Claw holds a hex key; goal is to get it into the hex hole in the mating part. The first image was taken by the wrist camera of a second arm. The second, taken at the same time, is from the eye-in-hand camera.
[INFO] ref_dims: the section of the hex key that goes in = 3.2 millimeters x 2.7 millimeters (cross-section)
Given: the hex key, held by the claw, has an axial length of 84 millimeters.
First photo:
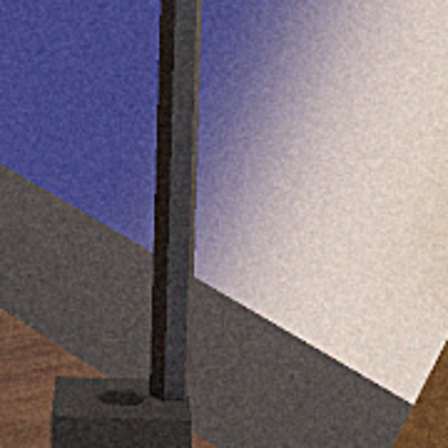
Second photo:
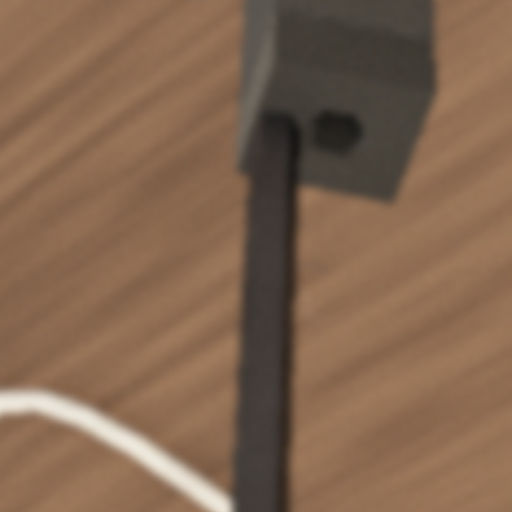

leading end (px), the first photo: (169, 395)
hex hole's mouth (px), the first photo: (121, 397)
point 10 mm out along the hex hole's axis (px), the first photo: (123, 266)
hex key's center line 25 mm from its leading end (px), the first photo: (179, 64)
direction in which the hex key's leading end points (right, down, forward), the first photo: [-0.02, 0.99, 0.11]
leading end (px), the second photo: (275, 126)
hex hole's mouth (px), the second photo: (334, 134)
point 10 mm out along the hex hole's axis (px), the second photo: (333, 249)
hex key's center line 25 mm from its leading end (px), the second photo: (263, 433)
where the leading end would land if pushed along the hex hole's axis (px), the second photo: (275, 124)
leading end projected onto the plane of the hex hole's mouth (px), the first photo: (169, 397)
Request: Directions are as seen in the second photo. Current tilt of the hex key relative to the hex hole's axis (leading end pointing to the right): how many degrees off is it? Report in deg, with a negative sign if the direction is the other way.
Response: 0
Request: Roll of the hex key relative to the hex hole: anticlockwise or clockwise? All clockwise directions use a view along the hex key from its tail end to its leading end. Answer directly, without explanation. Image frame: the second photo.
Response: anticlockwise
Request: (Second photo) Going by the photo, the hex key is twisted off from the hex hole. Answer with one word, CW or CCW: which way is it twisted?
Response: CCW
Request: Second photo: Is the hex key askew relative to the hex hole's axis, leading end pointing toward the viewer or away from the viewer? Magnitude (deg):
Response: 0 deg
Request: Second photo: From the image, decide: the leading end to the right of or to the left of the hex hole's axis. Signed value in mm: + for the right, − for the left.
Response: -3.6
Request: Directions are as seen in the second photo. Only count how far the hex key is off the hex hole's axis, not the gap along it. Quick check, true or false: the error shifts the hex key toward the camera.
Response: True
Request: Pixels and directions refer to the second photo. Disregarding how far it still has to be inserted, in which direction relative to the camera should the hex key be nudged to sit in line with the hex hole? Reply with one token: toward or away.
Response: away
